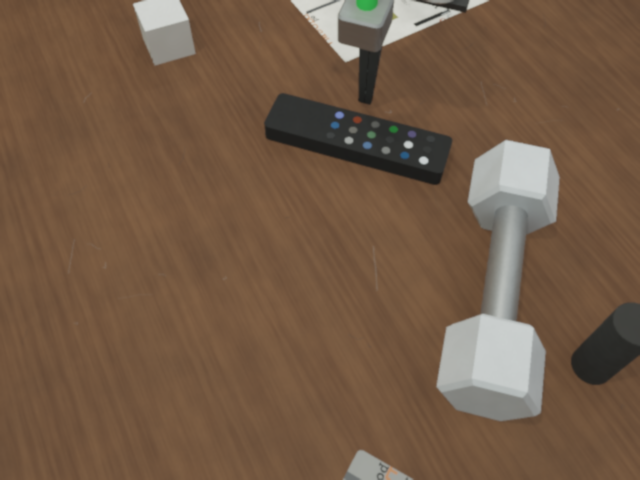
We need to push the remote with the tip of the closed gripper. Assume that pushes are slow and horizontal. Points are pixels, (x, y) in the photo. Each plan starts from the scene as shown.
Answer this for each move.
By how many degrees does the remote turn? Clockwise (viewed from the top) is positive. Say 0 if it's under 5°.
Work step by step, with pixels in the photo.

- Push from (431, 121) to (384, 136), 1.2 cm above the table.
Center of mass: (357, 137)
Looking along the push, its line passes 1.0 cm left of the center of mass.
Pushing on the left turns it clockwise.
Answer: 10

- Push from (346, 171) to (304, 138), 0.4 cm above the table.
Center of mass: (357, 137)
Looking along the push, its line passes 3.0 cm left of the center of mass.
Pushing on the left turns it clockwise.
Answer: 7

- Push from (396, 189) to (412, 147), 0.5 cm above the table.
Center of mass: (357, 137)
Looking along the push, its line passes 4.6 cm right of the center of mass.
Pushing on the right turns it counterclockwise.
Answer: -19

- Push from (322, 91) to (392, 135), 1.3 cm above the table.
Center of mass: (357, 137)
Looking along the push, its line passes 1.8 cm left of the center of mass.
Pushing on the left turns it clockwise.
Answer: 7

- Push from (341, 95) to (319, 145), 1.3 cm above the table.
Center of mass: (357, 137)
Looking along the push, its line passes 2.7 cm right of the center of mass.
Pushing on the right turns it counterclockwise.
Answer: -29
